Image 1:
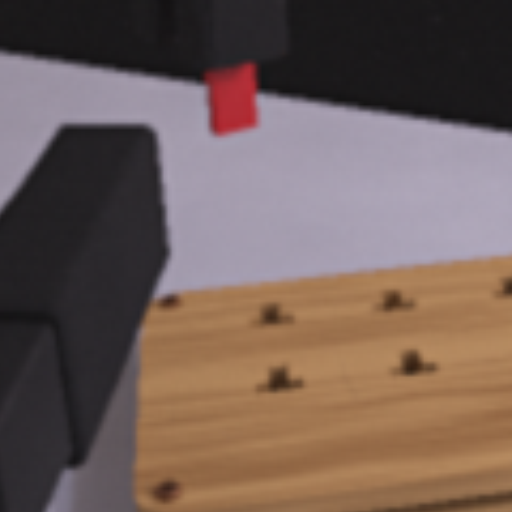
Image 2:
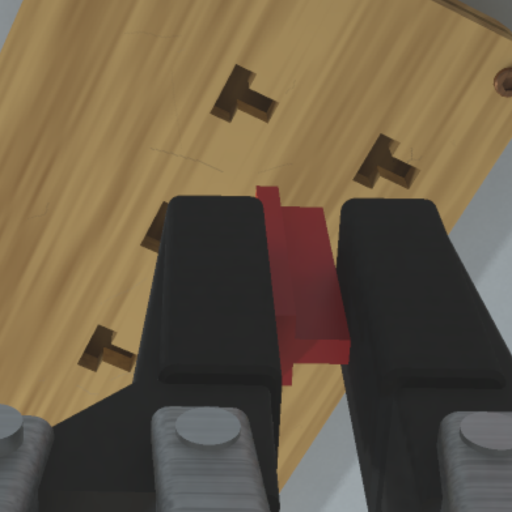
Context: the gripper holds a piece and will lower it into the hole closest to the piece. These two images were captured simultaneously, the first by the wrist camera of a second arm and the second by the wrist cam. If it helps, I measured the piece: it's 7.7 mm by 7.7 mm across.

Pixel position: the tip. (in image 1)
[227, 125]

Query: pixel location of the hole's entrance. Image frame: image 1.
[278, 378]

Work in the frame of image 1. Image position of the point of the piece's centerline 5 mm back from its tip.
[224, 97]

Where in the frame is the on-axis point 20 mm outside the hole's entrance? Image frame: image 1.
[269, 283]

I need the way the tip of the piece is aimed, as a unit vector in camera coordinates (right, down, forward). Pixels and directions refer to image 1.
[0.01, 0.90, 0.43]

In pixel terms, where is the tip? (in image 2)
[288, 217]

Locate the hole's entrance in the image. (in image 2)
[248, 101]

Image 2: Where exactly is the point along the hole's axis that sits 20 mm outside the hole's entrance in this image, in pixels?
[254, 149]

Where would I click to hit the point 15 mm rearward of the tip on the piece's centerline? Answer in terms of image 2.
[297, 279]

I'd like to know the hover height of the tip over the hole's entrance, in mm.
50.6

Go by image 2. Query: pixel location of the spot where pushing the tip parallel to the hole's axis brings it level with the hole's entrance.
[264, 77]

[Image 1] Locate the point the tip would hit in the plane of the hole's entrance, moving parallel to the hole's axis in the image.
[255, 380]

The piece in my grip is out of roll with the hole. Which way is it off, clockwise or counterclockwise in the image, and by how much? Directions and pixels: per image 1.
Counterclockwise, by 25°.

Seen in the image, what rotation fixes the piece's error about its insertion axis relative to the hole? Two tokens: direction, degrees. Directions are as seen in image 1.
clockwise 25

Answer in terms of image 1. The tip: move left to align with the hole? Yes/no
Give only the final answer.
No

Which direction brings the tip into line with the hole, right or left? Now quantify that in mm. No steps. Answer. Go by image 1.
4.4 mm right

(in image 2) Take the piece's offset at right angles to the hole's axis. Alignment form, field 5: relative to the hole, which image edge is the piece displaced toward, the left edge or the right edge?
Right edge

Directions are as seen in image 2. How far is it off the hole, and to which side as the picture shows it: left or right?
2.9 mm to the right
